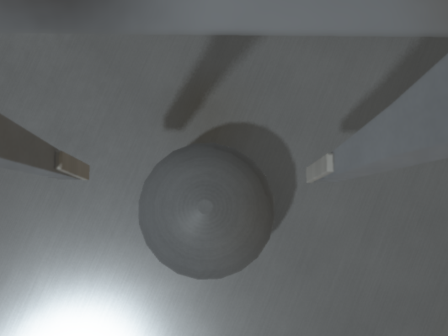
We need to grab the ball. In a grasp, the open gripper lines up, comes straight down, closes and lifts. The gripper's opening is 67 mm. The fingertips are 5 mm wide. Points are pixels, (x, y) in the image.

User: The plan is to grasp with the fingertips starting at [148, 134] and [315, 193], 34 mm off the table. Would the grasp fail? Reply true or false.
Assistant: true
